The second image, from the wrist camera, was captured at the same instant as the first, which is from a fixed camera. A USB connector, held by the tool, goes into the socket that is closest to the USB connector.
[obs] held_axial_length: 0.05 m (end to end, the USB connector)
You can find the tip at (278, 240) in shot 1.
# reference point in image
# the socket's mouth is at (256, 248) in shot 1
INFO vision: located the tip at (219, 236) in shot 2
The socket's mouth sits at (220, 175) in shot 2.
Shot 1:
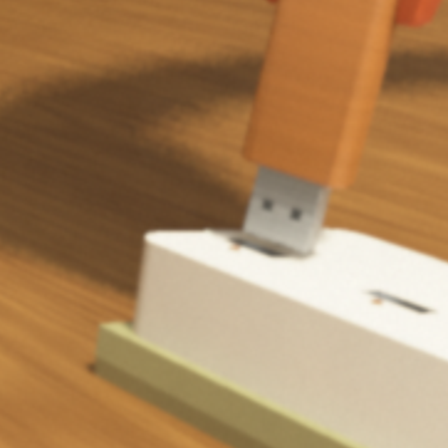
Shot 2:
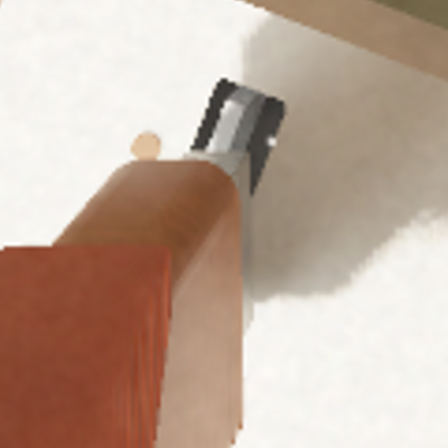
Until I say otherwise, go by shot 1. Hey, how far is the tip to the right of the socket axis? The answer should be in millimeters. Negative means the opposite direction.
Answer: +3.4
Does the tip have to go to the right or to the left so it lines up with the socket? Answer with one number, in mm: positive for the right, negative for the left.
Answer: -3.4
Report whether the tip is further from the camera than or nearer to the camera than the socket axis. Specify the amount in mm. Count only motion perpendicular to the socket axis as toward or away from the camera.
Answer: nearer, 1.0 mm
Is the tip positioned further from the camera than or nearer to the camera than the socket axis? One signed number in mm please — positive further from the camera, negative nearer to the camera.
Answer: -1.0
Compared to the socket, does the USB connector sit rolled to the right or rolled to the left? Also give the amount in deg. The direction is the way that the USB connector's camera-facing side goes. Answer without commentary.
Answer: right, 21.3°
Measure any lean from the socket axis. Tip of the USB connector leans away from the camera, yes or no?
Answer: Yes
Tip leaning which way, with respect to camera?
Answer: Away from the camera.
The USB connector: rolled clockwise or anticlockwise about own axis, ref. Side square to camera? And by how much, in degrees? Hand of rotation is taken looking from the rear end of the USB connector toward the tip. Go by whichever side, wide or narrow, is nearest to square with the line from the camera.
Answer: clockwise, 21.1°
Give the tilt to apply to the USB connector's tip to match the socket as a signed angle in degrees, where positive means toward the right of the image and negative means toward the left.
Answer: +4.0°
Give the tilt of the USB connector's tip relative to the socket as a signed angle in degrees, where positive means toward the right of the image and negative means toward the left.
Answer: -4.0°
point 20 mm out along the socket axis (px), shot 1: (277, 130)
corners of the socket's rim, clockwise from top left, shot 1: (221, 239), (242, 239), (293, 257), (271, 258)
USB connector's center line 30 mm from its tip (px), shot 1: (324, 63)
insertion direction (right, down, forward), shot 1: [-0.15, 0.93, 0.33]
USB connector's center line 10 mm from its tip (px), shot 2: (183, 292)
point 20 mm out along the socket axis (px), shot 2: (151, 257)
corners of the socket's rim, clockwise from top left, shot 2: (218, 75), (289, 103), (222, 276), (151, 248)
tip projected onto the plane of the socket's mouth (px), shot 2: (225, 228)
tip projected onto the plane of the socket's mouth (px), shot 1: (276, 253)
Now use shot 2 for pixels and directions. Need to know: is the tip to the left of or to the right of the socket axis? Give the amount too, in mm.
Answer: right, 0.4 mm
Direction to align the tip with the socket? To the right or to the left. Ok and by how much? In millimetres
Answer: left, 0.4 mm
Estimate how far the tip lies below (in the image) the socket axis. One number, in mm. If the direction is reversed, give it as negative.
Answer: +3.6
